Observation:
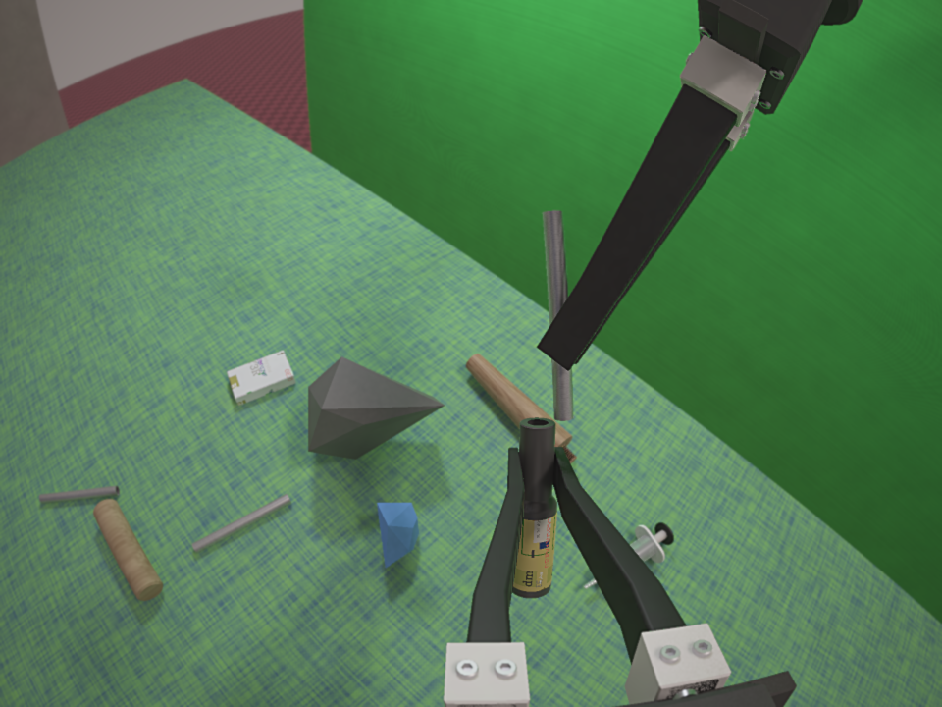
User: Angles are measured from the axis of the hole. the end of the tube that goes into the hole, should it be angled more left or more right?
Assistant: left
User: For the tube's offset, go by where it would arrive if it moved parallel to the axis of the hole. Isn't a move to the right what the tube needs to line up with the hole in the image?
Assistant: No
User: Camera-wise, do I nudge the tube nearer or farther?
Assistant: farther
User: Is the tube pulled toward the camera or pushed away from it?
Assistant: pulled
